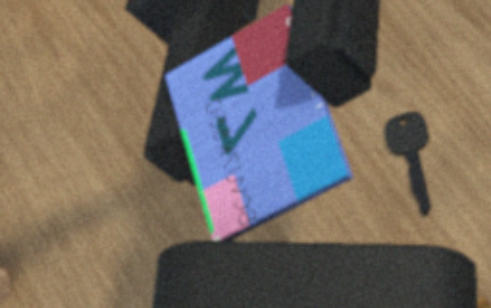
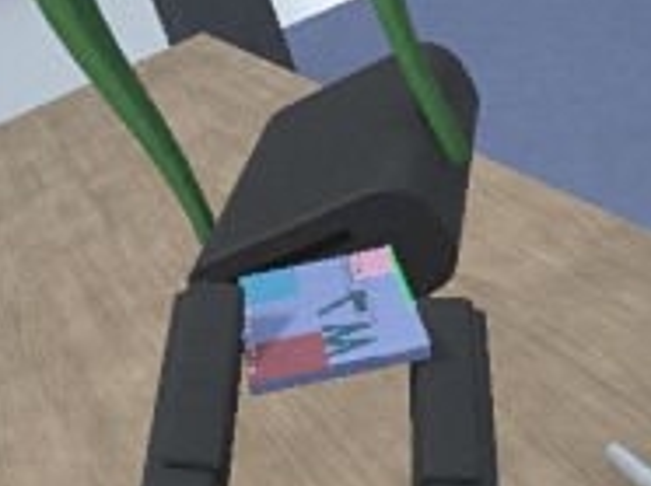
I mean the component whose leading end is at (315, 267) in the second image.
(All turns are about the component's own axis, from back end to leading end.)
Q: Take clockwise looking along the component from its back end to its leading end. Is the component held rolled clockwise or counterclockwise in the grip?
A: counterclockwise

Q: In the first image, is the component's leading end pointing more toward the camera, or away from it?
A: toward

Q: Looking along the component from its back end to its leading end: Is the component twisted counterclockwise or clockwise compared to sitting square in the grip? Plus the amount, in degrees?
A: counterclockwise, 14°
